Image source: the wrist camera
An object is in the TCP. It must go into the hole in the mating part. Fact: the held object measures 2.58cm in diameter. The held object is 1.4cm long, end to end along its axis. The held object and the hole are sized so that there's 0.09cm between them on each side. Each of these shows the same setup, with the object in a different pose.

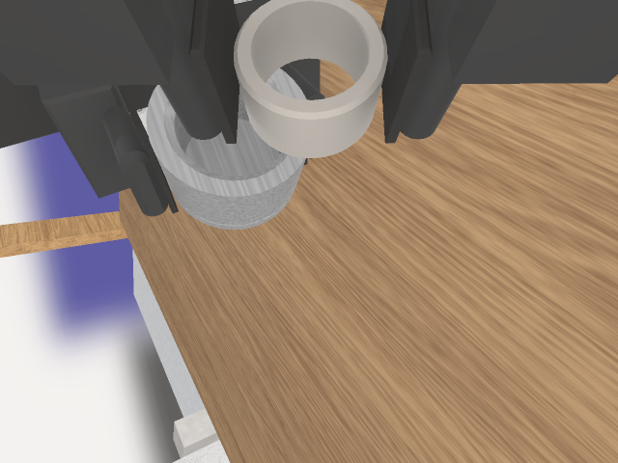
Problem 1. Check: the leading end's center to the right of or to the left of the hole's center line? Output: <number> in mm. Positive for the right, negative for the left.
16.2

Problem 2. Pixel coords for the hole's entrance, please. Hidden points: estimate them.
(232, 120)

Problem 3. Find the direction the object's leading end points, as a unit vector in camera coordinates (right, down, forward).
[0.01, 0.28, 0.96]

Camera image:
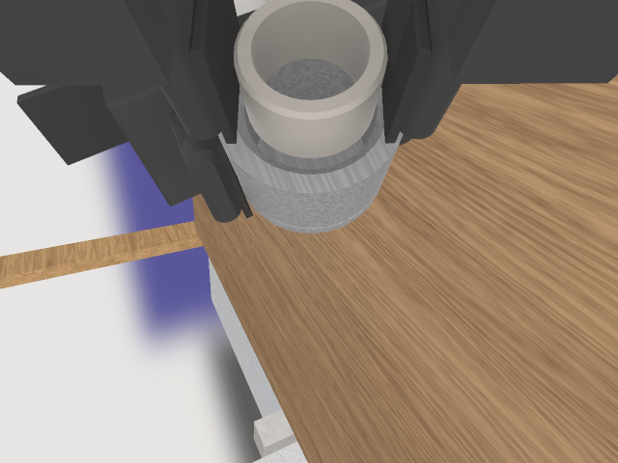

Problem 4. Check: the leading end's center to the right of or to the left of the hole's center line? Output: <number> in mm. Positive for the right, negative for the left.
0.0

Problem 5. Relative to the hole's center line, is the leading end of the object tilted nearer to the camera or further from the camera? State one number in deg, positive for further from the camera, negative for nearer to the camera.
0

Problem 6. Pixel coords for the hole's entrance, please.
(310, 102)

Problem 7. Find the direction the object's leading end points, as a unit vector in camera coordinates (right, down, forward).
[0.01, 0.28, 0.96]
